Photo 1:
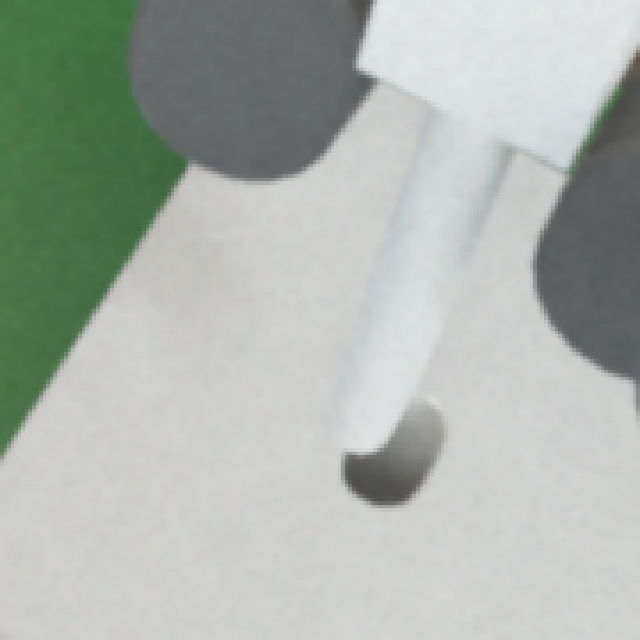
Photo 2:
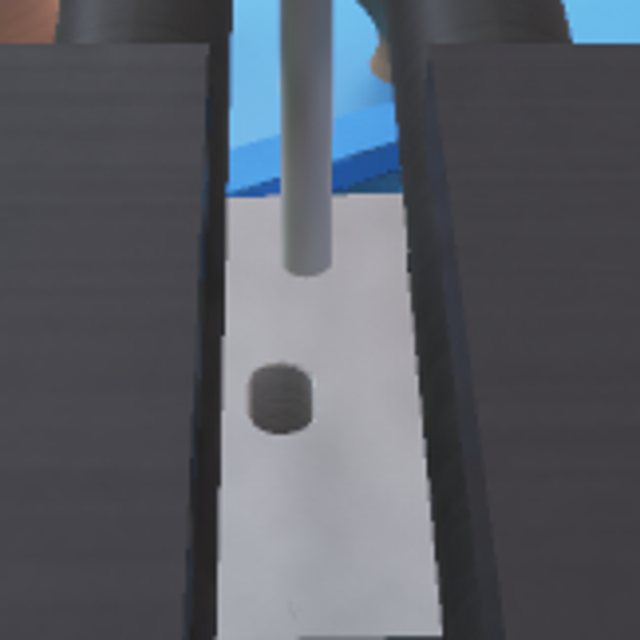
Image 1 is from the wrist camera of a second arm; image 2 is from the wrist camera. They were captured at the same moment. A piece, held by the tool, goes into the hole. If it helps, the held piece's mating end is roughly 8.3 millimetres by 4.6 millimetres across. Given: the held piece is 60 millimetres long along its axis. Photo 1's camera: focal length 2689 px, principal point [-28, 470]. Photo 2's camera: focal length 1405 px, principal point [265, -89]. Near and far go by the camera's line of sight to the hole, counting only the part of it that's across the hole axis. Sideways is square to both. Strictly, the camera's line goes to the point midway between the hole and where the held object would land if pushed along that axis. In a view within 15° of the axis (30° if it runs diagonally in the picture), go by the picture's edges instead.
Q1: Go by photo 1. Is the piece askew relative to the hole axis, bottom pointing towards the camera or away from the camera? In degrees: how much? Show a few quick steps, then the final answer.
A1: If it were straight, the piece would be seen about 29° from end-on
It's seen about 28° from end-on
Its top leans 29 - 28 = 1° towards the camera, so its bottom points away from the camera
So: away, 1°
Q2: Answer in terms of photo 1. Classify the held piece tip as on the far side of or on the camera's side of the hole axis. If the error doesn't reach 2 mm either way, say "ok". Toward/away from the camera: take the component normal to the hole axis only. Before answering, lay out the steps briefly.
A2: Photo 1: bottom at [368, 402], hole at [394, 447]
Photo 2: bottom at [305, 255], hole at [281, 397]
Let g be the gap along the axis, d the offset away from photo 1's camera, and s the offset to the right in photo 1
s ≈ -2.9 mm
In photo 1 it looks 1.9 mm out along the axis: 0.48 g + 0.88 d + 0.01 s = 1.9
In photo 2 it looks 12.1 mm out along the axis: 0.78 g - 0.62 d - 0.05 s = 12.1
Solving: g = 11.9 mm, d = -4.3 mm
So: camera's side
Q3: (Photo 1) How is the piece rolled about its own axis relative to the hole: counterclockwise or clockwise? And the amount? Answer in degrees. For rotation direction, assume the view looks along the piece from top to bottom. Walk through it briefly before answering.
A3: Across its bottom, its midline runs from [344, 389] to [392, 414]
Matched to the hole, that would run from [344, 390] to [392, 414]
So it's rolled about 0°
So: 0°
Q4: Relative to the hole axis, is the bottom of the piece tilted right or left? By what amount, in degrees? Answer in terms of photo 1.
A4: right, 1°
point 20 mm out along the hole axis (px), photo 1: [460, 308]
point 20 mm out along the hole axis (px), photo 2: [276, 204]
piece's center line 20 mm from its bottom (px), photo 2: [305, 53]
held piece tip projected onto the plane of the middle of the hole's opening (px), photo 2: [307, 364]
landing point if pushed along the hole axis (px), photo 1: [334, 480]
